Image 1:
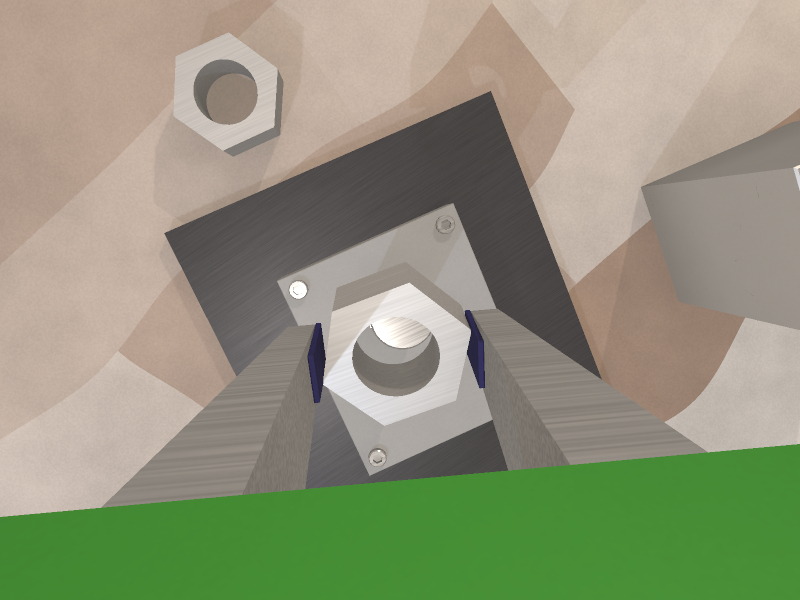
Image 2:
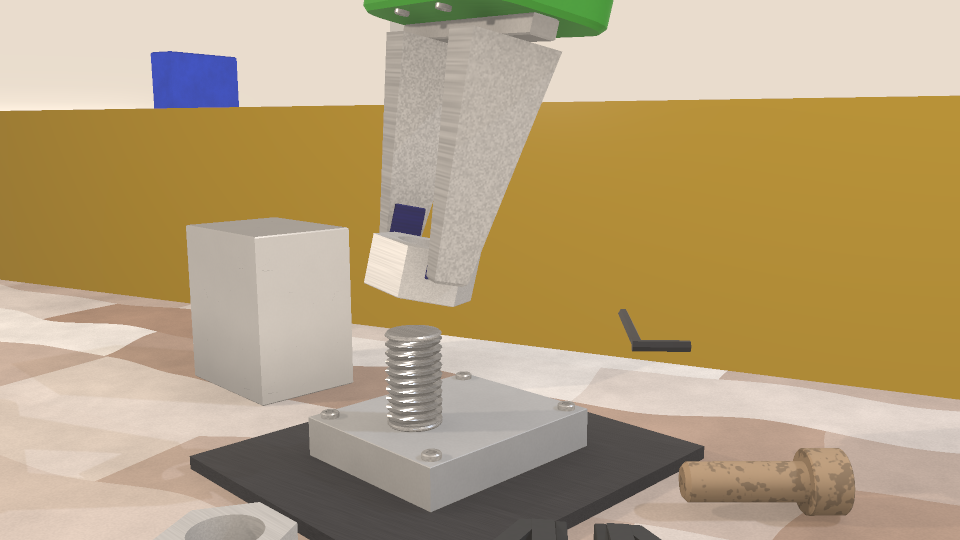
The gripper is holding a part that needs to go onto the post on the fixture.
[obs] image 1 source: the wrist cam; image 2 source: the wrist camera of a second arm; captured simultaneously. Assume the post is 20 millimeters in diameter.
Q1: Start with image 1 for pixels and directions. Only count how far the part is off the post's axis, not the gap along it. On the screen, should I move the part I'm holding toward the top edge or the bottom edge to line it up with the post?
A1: top
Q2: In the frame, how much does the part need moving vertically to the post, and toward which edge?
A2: 0.7 mm, toward the top edge
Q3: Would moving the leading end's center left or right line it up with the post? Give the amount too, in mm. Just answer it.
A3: right, 3.9 mm
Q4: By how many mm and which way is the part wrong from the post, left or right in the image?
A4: 3.9 mm left
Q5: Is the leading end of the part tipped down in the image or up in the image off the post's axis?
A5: up
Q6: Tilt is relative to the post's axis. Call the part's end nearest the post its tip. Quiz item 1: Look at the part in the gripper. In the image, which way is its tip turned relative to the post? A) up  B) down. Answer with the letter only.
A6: A
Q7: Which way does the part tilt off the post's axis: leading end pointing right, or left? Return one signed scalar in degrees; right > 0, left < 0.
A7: 2.7
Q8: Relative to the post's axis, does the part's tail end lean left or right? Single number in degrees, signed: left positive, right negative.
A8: 2.7
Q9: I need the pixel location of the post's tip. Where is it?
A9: (403, 317)
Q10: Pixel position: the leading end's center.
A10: (393, 329)
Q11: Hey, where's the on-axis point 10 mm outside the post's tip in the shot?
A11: (406, 323)
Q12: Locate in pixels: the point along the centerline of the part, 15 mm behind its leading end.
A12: (395, 353)
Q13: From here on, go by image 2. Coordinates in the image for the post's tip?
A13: (413, 330)
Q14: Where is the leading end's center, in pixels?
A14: (418, 292)
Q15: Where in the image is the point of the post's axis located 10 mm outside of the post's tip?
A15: (412, 302)
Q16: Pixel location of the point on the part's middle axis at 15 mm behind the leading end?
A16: (427, 249)
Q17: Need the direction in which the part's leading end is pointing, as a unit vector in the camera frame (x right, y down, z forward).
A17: [-0.21, 0.97, 0.13]
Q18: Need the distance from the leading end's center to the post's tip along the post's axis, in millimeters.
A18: 14.1 mm
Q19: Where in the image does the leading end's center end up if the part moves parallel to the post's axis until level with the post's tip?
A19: (418, 333)
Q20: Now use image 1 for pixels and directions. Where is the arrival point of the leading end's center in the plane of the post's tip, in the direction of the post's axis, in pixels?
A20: (389, 319)
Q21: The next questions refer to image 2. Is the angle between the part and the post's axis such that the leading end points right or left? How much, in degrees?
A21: left, 12.5°
